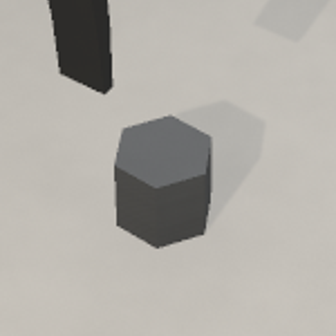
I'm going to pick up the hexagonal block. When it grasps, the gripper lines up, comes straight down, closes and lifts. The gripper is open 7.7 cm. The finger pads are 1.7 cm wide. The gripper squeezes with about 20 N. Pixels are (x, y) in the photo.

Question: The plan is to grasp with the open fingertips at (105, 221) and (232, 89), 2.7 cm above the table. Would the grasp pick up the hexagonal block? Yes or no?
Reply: Yes
